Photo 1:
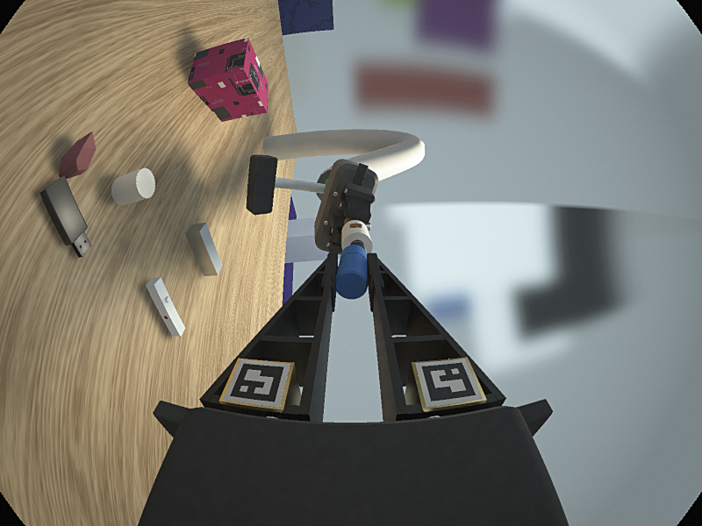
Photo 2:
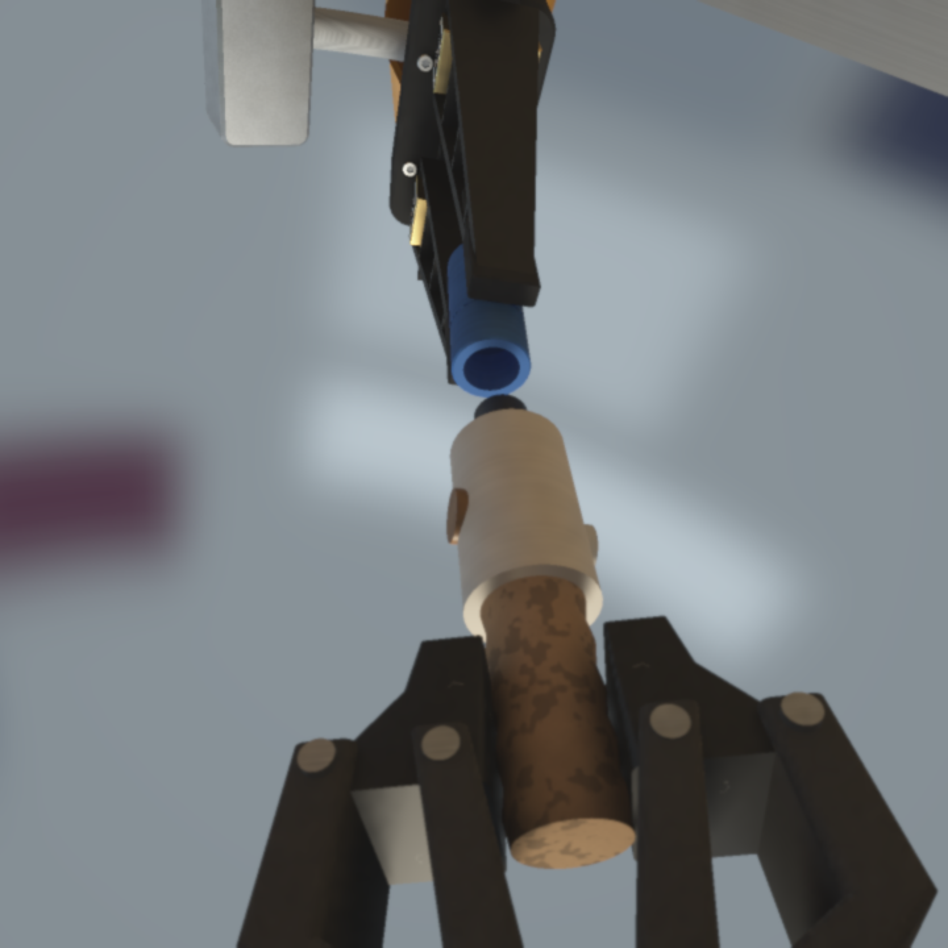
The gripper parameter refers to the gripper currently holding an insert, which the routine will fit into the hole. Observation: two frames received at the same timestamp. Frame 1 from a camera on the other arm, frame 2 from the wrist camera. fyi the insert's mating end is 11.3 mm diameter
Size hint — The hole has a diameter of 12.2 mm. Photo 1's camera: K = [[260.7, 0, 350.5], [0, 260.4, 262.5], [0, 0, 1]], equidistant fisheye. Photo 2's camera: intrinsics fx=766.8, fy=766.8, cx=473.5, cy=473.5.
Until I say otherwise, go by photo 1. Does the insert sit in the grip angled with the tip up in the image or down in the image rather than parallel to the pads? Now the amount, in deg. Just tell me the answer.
Up, 3°
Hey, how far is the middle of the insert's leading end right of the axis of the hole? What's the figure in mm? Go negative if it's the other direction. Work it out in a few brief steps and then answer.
Tip at [358, 253], hole at [354, 256]
Gap along the axis ≈ 10.9 mm
Pushed straight in, it lands at [358, 259]
Its miss has a component of 4.2 px right
Scale that way ≈ 1.54 px/mm
Offset = 4.2 / 1.54 = 2.7 mm
Answer: 2.7
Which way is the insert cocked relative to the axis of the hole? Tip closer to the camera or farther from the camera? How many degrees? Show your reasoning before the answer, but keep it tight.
Tip at [358, 253]
50 mm back along its center line: [354, 232]
If it were straight, that would be at [359, 231]
The difference has a component of 1.4 px farther from the camera
At about 1.09 px/mm, that's 1.4 / 1.09 = 1.3 mm
Its back end leans asin(1.3 / 50) = 1° that way, so its tip points closer to the camera
Answer: Closer, 1°
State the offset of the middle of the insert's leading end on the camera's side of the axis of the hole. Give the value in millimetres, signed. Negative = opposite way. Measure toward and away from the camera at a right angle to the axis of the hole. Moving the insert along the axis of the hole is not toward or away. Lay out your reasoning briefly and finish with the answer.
Photo 1: tip at [358, 253], hole at [354, 256]
Photo 2: tip at [500, 414], hole at [491, 369]
Let g be the gap along the axis, d the offset away from photo 1's camera, and s the offset to the right in photo 1
s ≈ 2.7 mm
In photo 1 it looks 2.8 mm out along the axis: 0.39 g - 0.92 d + 0.02 s = 2.8
In photo 2 it looks 9.4 mm out along the axis: 0.65 g + 0.16 d + 0.74 s = 9.4
Solving: g = 11.0 mm, d = 1.7 mm
Answer: -1.7
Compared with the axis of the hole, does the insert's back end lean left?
Yes
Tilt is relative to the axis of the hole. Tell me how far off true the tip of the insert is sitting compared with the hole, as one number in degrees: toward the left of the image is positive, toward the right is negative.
-5°
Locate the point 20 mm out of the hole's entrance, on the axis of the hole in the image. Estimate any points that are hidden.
[355, 246]
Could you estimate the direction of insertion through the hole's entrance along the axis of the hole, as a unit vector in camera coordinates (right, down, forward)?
[-0.05, 0.41, -0.91]
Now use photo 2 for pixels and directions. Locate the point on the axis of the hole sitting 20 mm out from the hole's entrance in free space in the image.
[497, 435]
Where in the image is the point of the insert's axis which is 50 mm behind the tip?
[533, 610]
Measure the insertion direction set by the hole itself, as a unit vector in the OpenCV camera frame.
[-0.04, -0.75, 0.67]
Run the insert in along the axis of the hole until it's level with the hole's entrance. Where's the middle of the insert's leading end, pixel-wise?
[497, 379]
